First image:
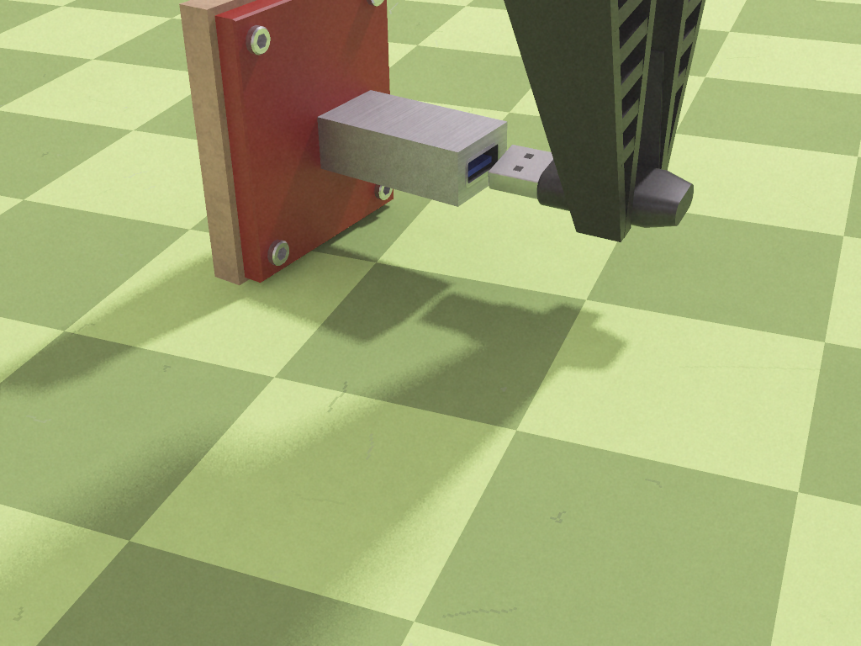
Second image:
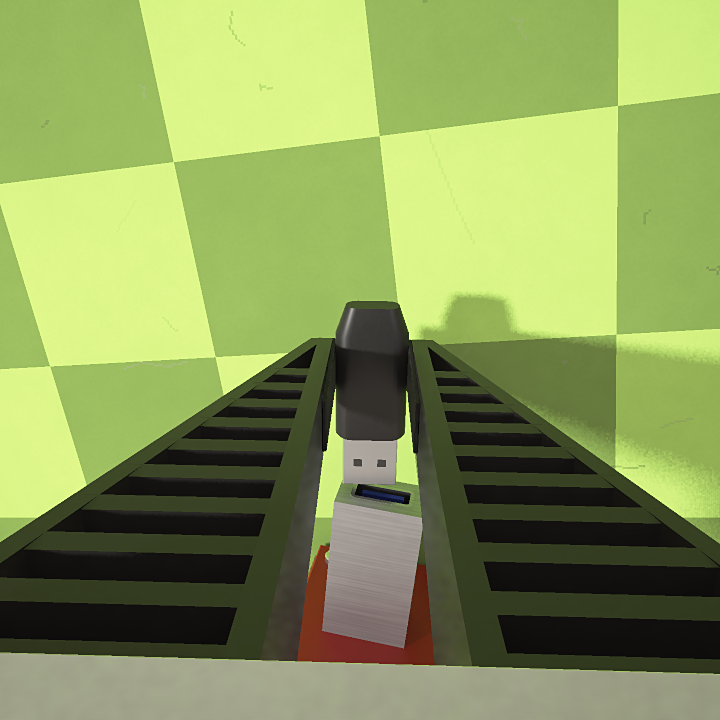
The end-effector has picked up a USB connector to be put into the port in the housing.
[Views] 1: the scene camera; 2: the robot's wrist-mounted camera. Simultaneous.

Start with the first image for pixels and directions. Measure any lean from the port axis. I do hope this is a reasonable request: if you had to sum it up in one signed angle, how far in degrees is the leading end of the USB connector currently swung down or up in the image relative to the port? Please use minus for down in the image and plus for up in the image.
-2°

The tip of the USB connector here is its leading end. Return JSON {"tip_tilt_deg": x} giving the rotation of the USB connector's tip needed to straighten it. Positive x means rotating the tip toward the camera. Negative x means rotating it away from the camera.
{"tip_tilt_deg": -4}

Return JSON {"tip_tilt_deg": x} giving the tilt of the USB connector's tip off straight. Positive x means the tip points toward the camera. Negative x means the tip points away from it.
{"tip_tilt_deg": 4}

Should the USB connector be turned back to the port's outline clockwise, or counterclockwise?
clockwise

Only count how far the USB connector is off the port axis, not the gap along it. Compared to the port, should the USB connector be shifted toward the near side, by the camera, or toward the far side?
Toward the near side, 3.9 mm.
